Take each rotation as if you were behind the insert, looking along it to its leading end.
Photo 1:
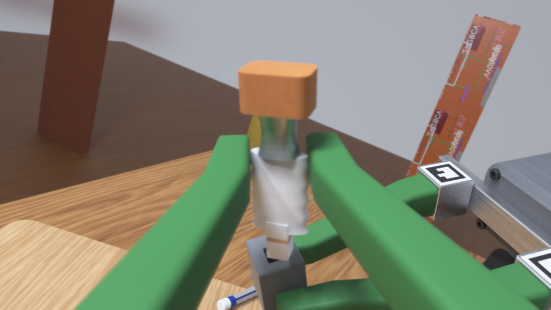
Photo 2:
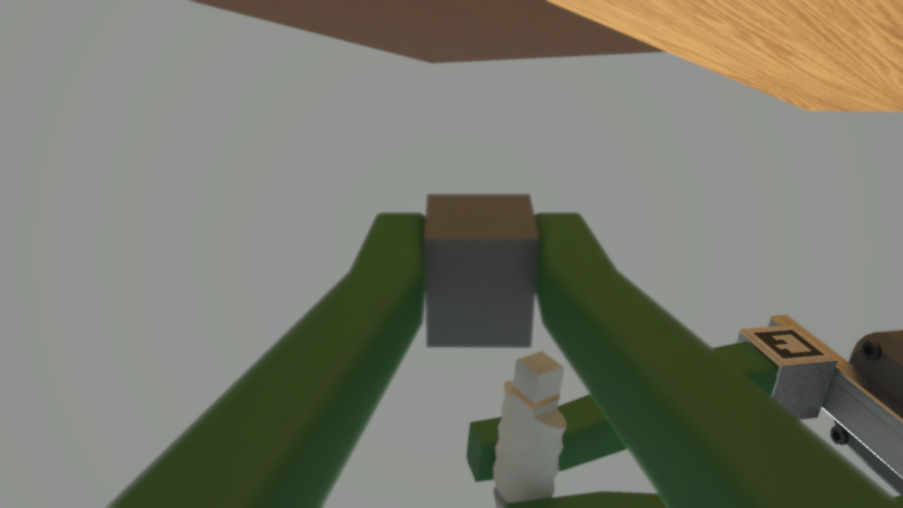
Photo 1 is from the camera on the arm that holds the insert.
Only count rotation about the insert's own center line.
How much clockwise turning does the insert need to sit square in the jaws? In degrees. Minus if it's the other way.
-20
